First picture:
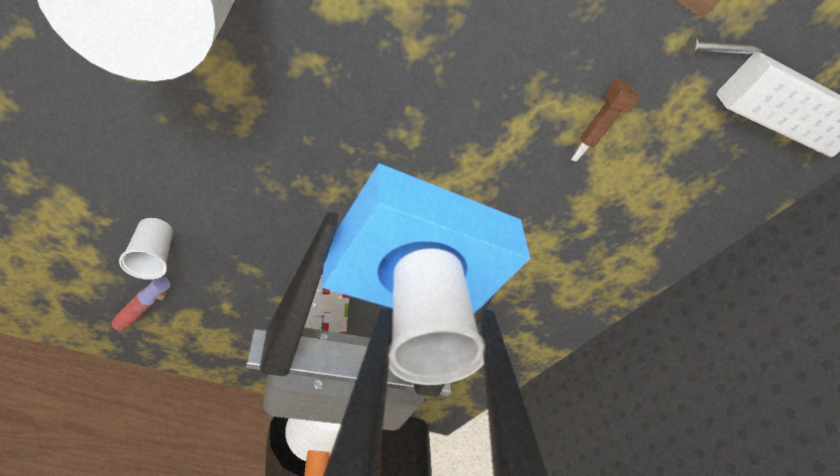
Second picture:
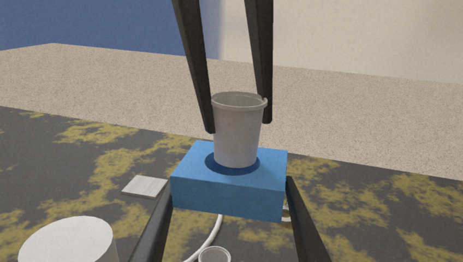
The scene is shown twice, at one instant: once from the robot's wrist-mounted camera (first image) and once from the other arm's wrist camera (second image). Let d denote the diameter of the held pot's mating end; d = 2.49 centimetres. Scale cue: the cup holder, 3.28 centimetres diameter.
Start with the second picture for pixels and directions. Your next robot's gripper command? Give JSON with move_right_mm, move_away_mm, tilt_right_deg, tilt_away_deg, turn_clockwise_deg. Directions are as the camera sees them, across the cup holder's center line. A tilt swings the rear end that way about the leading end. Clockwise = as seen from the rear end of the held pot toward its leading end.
{"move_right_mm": -1.4, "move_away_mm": -1.9, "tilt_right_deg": -1, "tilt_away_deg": -1, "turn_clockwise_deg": 0}
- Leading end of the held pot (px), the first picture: x=428, y=272
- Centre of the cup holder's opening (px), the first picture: x=422, y=272
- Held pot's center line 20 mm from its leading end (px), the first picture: x=433, y=317
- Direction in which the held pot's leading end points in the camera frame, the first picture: [-0.07, -0.72, 0.69]
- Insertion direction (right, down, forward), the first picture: [-0.05, -0.73, 0.68]
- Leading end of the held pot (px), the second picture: x=235, y=157
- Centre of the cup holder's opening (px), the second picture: x=232, y=161
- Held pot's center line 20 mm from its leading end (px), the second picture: x=236, y=126
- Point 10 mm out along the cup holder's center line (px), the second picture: x=233, y=145
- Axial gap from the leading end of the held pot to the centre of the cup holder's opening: 1 mm
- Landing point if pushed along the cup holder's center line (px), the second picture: x=234, y=159
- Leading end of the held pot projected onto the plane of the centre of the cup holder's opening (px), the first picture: x=427, y=269
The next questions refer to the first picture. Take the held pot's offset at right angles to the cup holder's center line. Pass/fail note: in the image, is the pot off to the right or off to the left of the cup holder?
Off to the right
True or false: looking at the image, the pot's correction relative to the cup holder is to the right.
False
